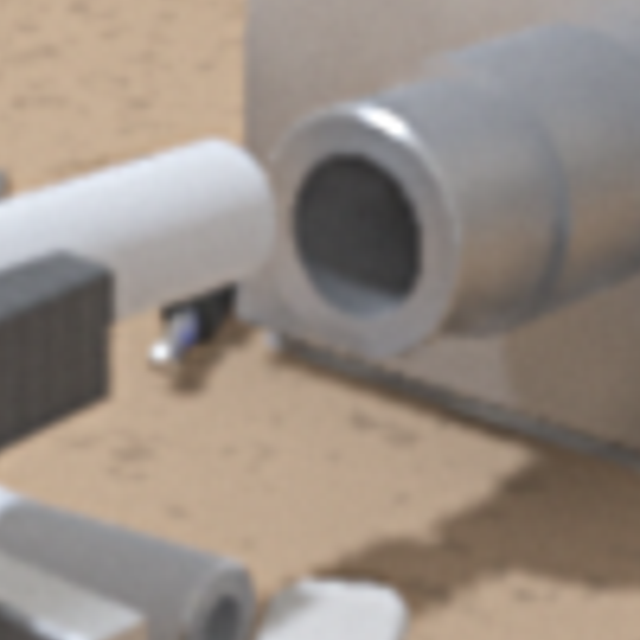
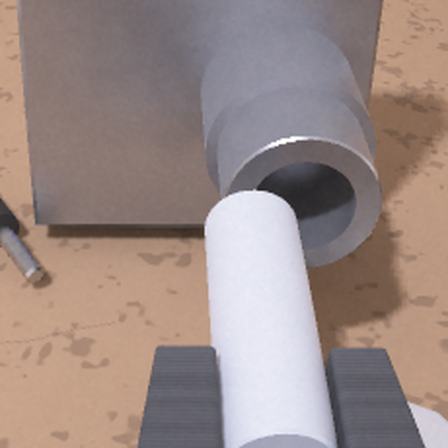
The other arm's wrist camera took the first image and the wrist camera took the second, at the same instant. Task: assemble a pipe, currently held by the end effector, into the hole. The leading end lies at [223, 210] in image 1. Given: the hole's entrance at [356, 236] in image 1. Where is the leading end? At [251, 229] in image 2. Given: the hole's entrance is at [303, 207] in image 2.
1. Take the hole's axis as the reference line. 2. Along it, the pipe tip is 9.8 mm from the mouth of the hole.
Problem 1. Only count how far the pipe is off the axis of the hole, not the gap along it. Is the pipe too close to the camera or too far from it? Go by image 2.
Too close

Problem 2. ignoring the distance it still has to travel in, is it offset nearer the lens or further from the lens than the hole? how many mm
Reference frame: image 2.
nearer the lens, 4.8 mm

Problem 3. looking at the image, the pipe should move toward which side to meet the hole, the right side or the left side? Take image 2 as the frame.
the right side

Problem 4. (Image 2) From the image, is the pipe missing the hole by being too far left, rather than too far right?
Yes

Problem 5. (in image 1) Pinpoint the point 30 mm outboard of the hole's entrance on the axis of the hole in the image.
[154, 309]

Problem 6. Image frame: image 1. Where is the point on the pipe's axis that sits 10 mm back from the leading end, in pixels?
[155, 232]

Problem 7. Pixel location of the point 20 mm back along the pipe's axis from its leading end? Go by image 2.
[262, 319]

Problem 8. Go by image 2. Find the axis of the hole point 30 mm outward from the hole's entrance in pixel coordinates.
[329, 336]

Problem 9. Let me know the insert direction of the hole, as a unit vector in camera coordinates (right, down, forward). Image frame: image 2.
[0.02, -0.66, 0.75]

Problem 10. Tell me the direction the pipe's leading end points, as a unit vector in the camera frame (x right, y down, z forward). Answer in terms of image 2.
[0.02, -0.66, 0.75]

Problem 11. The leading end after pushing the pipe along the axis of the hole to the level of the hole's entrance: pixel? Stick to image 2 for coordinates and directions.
[246, 191]

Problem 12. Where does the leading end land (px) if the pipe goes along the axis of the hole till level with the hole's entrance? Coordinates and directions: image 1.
[286, 189]

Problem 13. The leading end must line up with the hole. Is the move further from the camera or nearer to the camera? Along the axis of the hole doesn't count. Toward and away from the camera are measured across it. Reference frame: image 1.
nearer
